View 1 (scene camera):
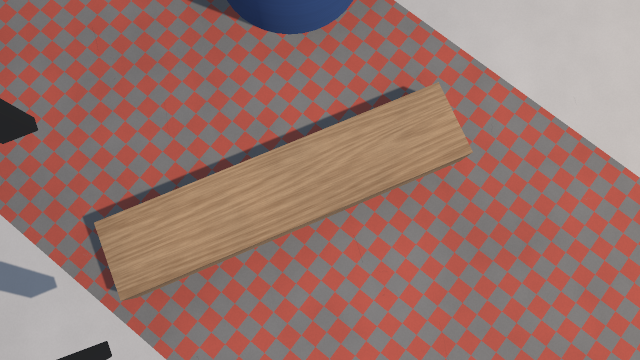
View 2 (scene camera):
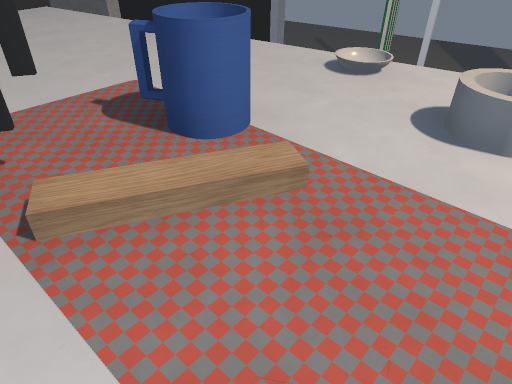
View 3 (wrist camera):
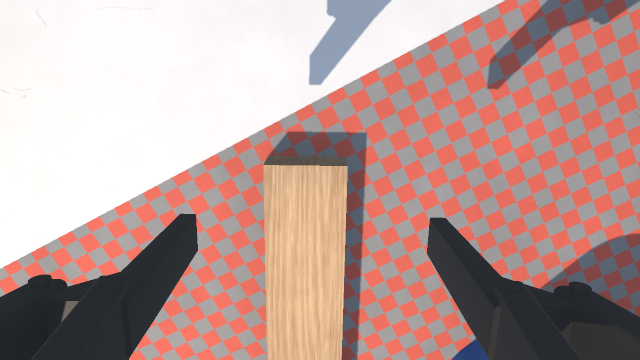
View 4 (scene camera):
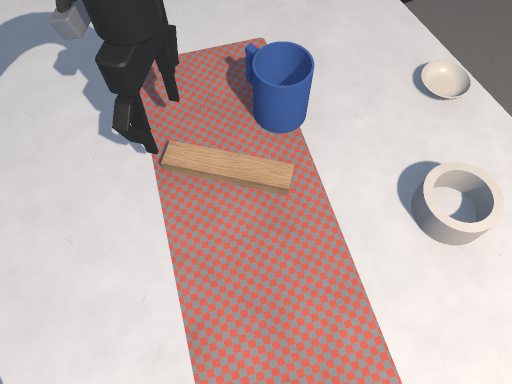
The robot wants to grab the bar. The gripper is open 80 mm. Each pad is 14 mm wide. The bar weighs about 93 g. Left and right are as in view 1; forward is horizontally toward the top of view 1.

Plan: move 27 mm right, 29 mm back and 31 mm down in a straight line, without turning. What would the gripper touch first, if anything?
Nothing
